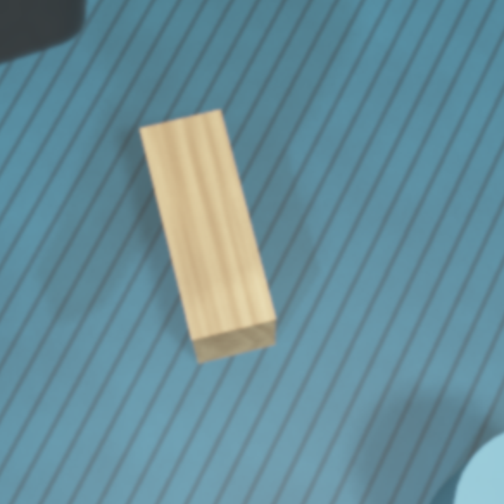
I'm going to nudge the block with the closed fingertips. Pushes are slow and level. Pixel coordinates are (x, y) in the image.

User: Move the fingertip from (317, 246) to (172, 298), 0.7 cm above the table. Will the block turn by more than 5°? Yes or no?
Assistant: Yes
